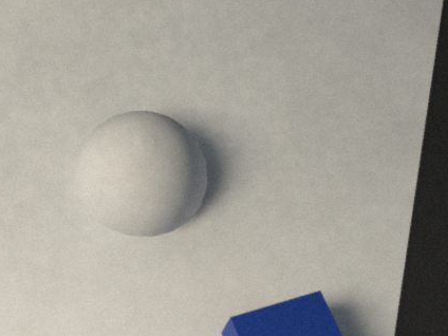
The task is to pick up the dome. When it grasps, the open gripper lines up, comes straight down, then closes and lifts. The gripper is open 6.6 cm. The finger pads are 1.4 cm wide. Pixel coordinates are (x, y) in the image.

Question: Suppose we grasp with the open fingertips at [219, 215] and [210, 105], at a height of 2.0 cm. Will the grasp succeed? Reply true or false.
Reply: false
